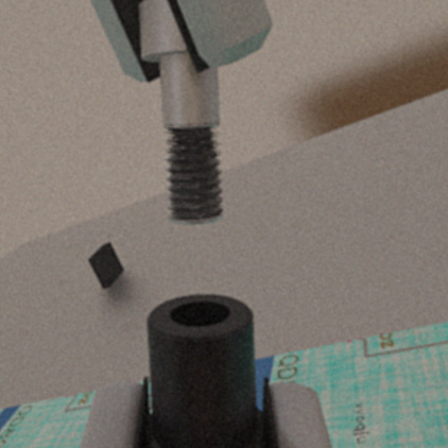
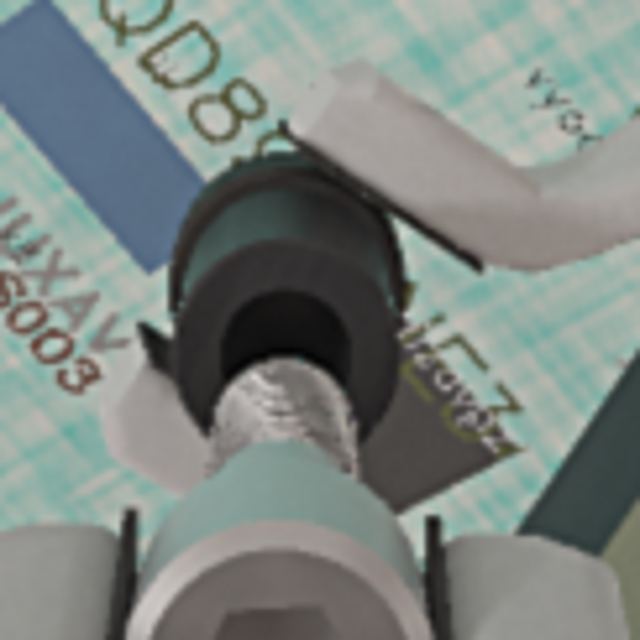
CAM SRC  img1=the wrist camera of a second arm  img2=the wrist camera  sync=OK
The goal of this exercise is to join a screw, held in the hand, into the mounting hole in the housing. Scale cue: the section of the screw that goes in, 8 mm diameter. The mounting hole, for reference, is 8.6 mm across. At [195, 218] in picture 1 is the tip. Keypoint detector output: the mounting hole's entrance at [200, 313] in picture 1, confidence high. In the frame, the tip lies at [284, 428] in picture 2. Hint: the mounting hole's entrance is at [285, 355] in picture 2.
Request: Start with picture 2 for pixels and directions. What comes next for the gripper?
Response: It's lined up and straight, so push it straight in.
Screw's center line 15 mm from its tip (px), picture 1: [190, 108]
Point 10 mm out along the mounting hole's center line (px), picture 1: [196, 243]
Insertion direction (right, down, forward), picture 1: [0.04, 1.00, 0.09]
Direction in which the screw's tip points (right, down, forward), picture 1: [0.04, 1.00, 0.09]
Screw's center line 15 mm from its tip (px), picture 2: [281, 537]
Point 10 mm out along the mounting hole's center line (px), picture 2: [284, 407]
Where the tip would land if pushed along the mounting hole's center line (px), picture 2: [285, 355]
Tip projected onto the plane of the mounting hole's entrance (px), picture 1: [200, 313]
